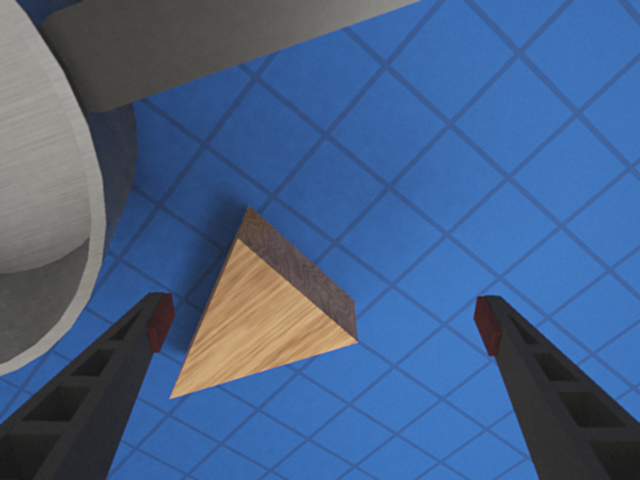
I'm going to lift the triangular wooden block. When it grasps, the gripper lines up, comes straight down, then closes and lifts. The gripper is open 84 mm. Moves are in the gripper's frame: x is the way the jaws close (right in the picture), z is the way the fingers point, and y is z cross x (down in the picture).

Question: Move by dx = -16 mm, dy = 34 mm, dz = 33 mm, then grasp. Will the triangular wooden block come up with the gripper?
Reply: Yes

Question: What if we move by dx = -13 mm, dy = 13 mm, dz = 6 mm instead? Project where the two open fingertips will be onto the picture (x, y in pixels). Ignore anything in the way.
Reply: (143, 328) and (421, 330)
